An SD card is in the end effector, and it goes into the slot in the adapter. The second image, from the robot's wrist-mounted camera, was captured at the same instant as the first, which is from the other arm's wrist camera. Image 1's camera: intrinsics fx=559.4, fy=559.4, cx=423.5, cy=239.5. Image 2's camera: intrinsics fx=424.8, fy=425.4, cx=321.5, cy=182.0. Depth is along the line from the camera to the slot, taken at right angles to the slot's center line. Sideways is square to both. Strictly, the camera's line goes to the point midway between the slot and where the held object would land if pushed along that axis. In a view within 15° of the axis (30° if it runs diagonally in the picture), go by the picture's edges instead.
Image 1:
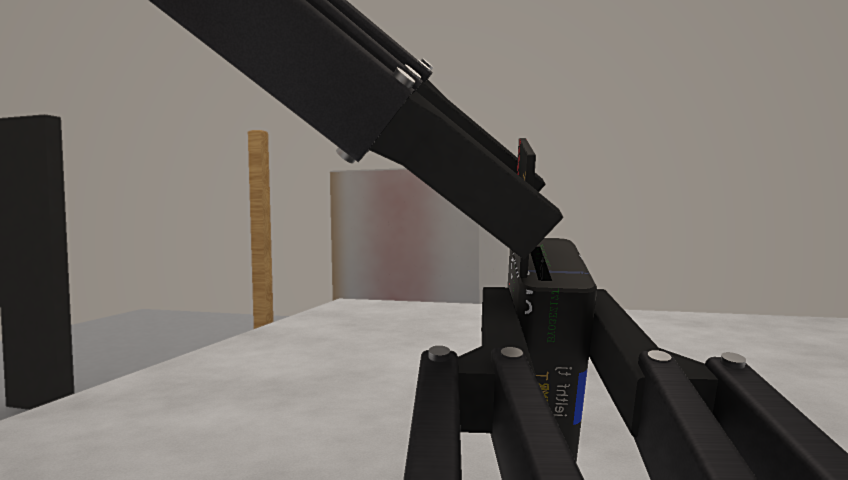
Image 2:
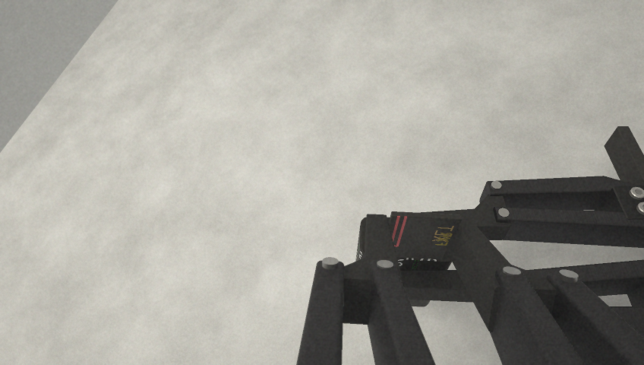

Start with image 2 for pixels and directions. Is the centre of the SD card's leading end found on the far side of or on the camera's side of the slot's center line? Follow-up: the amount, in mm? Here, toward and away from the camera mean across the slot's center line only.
5.4 mm to the camera's side

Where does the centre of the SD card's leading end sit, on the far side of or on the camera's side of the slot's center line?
camera's side

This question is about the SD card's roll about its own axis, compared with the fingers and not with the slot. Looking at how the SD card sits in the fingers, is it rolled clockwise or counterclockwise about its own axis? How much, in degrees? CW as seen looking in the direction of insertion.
0°
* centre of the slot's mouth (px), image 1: (539, 262)
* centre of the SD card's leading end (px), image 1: (519, 260)
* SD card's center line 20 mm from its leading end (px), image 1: (523, 190)
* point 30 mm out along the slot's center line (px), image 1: (547, 154)
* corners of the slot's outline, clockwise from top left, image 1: (528, 246), (540, 246), (552, 281), (538, 280)
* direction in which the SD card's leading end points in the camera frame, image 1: [0.00, 0.94, 0.34]
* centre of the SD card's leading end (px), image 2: (411, 255)
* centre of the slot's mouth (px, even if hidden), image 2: (412, 243)
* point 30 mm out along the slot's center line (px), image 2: (425, 205)
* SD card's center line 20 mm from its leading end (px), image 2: (420, 232)
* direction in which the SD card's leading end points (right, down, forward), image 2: [0.01, 0.58, 0.82]
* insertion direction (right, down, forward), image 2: [0.01, 0.58, 0.82]
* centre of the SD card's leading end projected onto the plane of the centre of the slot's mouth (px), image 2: (411, 256)
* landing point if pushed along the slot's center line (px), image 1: (519, 260)

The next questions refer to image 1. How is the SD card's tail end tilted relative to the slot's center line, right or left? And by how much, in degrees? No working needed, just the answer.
0°
